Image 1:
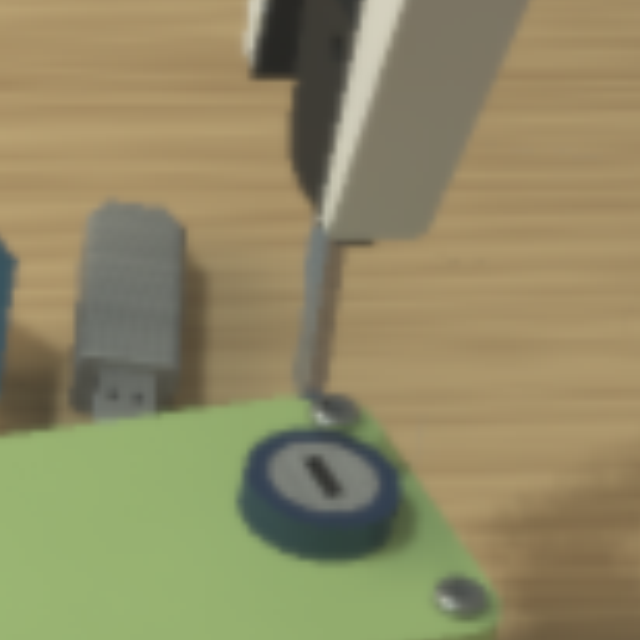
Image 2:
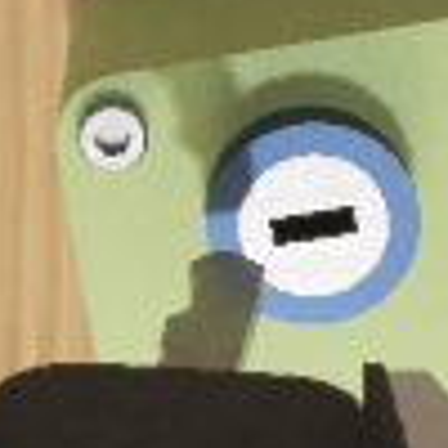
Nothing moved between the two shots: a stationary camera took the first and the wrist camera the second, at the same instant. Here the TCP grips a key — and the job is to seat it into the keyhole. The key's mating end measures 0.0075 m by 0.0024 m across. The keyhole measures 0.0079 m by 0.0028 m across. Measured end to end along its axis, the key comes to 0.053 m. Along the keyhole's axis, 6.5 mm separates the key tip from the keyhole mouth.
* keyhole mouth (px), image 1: (323, 476)
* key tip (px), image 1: (305, 395)
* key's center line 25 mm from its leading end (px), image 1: (328, 217)
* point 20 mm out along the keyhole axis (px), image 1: (352, 350)
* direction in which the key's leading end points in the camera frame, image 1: [-0.03, 0.87, 0.49]
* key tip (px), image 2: (226, 264)
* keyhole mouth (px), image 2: (313, 225)
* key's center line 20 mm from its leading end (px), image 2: (196, 357)
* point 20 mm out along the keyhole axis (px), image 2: (333, 308)
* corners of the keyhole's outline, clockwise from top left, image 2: (268, 218), (354, 204), (359, 233), (272, 247)
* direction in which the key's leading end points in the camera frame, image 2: [0.19, -0.27, 0.94]
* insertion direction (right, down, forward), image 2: [0.04, -0.25, 0.97]
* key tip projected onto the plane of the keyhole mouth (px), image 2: (223, 239)
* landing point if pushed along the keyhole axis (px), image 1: (296, 435)

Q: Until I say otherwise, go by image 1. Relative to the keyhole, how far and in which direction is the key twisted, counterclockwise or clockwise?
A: It's twisted 9° clockwise.

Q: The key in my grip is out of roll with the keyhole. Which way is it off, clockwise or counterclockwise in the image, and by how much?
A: Clockwise, by 9°.

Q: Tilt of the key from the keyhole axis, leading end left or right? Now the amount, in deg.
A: right, 5 degrees

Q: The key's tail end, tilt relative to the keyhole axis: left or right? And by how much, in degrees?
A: left, 5 degrees

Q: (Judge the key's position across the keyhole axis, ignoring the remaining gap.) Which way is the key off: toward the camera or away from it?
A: Away from the camera, 7 mm.

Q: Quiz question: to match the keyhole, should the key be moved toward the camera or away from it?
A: Toward it

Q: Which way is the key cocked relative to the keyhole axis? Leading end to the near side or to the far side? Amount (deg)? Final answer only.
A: near side, 8 degrees
